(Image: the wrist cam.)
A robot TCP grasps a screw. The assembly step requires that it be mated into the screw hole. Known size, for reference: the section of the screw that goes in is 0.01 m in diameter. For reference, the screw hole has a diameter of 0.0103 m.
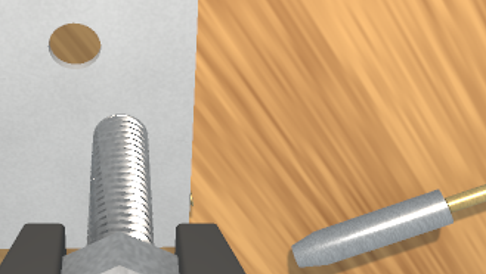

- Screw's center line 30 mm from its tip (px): (120, 255)
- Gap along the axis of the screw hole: 19.5 mm
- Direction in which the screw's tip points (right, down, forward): [0.00, -0.50, 0.86]
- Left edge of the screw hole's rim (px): (48, 45)
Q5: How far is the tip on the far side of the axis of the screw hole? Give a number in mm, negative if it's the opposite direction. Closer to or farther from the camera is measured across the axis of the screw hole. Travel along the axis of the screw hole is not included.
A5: 7.0
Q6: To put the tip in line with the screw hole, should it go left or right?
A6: Left
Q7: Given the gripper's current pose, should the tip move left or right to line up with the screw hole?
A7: Left
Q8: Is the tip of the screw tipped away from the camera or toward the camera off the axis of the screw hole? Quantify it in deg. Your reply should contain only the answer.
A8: 0°
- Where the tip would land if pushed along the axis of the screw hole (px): (120, 79)
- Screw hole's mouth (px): (74, 46)
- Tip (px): (120, 135)
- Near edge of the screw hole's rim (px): (75, 23)
